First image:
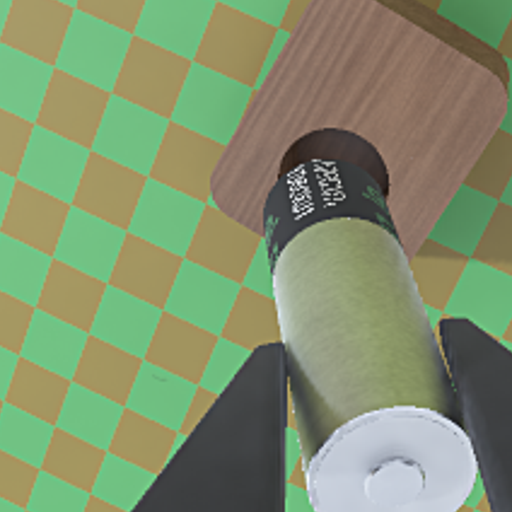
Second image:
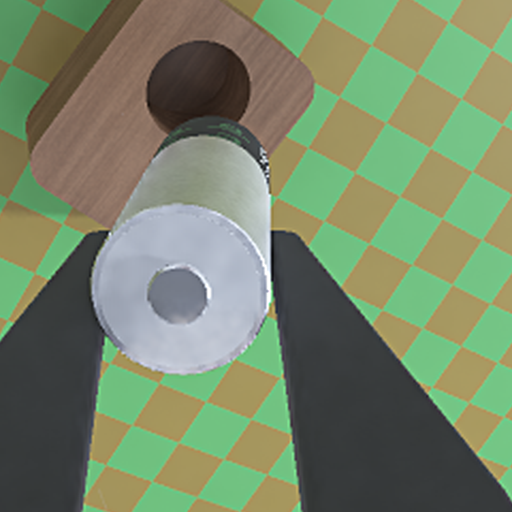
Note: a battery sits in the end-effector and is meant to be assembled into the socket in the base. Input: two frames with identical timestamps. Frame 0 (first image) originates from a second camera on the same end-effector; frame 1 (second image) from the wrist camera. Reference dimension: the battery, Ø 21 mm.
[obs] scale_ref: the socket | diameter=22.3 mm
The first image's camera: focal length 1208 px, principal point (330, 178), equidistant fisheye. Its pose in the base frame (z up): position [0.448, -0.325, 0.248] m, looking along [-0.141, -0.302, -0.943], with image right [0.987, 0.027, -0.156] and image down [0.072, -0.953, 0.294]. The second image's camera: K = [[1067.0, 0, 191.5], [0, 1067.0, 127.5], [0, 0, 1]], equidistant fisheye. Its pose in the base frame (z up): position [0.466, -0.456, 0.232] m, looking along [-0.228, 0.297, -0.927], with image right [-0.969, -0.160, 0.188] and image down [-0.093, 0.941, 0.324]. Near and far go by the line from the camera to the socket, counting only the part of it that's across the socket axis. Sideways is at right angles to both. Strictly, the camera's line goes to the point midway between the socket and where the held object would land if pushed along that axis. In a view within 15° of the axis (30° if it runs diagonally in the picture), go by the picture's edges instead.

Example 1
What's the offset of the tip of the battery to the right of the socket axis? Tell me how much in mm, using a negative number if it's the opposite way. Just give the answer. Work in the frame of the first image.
1.1
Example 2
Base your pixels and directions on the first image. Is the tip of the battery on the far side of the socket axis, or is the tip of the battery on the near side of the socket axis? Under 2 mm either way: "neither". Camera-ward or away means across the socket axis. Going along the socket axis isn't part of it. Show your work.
The first image: tip at (324, 214), socket at (333, 182)
The second image: tip at (211, 173), socket at (198, 92)
Let g be the gap along the axis, d the offset away from the first image's camera, and s the offset to the right in the first image
s ≈ 1.1 mm
In the first image it looks 5.4 mm out along the axis: 0.33 g + 0.94 d - 0.01 s = 5.4
In the second image it looks 13.4 mm out along the axis: 0.35 g - 0.39 d - 0.85 s = 13.4
Solving: g = 34.1 mm, d = -6.2 mm
So: Near side
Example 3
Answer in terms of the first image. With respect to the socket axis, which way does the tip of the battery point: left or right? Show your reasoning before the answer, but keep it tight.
Tip at (324, 214)
50 mm back along its center line: (368, 384)
If it were straight, that would be at (263, 336)
The difference has a component of 116.9 px right
At about 7.55 px/mm, that's 116.9 / 7.55 = 15.5 mm
Its tail end leans asin(15.5 / 50) = 18° that way, so its tip points left
So: Left
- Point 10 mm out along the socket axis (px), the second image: (208, 106)
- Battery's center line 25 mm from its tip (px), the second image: (202, 205)
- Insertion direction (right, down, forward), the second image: [-0.19, -0.32, 0.93]
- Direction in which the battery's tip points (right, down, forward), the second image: [0.07, -0.16, 0.99]
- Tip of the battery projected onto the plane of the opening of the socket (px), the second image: (178, 114)
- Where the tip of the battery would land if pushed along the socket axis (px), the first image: (352, 158)
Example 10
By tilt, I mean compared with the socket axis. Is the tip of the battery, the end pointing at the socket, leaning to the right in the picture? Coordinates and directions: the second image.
Yes
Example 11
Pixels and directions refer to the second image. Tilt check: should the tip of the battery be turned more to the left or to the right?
left
